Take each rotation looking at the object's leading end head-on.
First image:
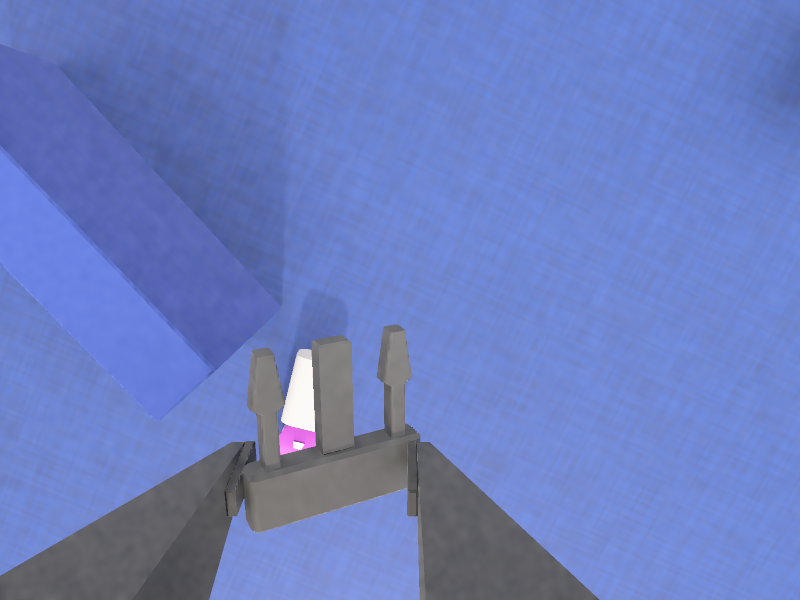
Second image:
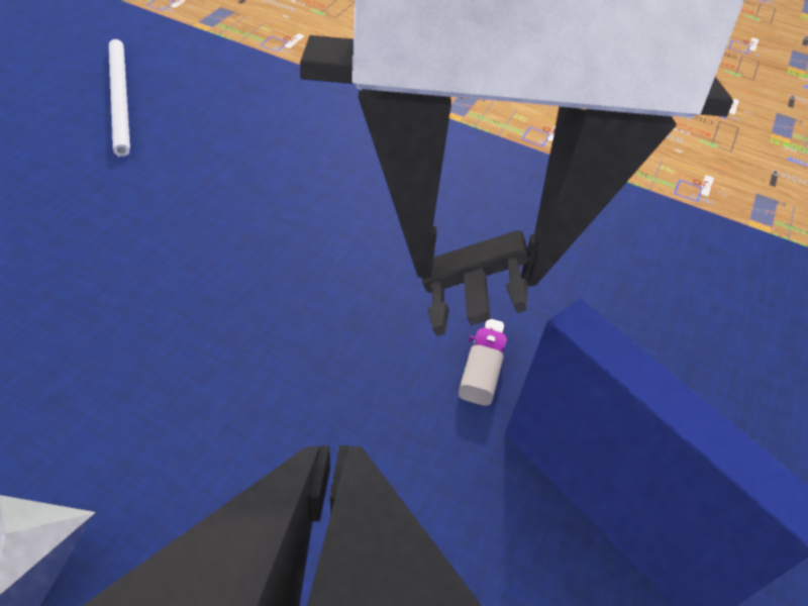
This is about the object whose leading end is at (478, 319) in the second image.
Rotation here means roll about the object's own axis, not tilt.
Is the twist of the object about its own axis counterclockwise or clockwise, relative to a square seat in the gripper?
counterclockwise

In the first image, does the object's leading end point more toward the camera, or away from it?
toward
